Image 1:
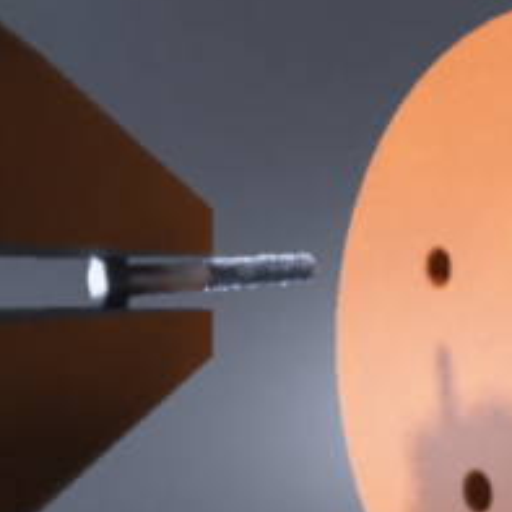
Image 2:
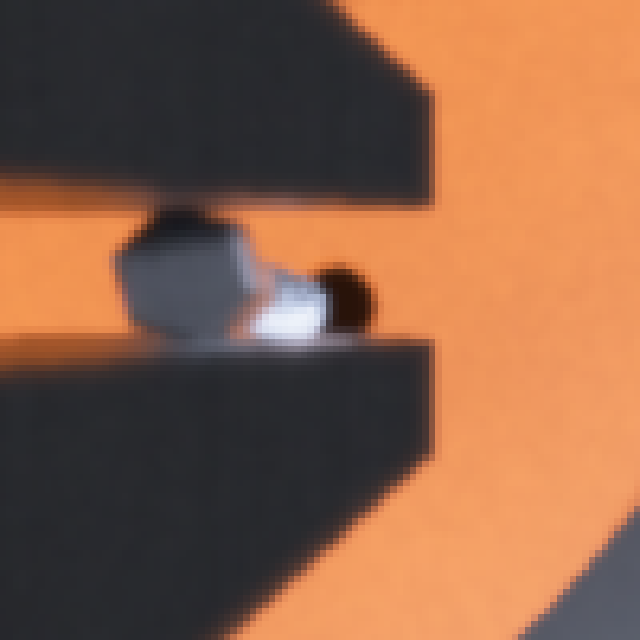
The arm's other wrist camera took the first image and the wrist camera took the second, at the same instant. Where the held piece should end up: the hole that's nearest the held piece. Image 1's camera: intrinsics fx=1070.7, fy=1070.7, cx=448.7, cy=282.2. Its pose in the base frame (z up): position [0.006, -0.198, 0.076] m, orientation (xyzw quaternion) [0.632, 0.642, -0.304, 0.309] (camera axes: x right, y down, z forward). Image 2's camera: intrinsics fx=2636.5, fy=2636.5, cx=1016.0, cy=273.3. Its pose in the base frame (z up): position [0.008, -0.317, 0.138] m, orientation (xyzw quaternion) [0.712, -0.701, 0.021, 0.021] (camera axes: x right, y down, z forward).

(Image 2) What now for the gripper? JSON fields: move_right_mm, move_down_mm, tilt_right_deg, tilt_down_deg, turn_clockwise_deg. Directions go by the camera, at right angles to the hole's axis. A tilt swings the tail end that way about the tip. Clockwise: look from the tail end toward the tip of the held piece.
{"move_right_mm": -1.4, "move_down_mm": 0.1, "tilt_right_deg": -2, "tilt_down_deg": 4, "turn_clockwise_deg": 0}
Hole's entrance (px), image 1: (437, 268)
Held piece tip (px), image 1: (308, 267)
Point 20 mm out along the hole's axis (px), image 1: (275, 266)
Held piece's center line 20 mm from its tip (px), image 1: (114, 281)
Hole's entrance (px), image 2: (330, 305)
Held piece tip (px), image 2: (292, 308)
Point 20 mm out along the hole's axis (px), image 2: (235, 311)
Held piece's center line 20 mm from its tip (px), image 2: (191, 276)
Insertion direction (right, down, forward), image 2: [-0.06, 0.00, 1.00]
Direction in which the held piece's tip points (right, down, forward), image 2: [-0.09, 0.07, 0.99]
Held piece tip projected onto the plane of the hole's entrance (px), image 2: (358, 304)
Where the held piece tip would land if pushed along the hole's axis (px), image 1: (429, 269)
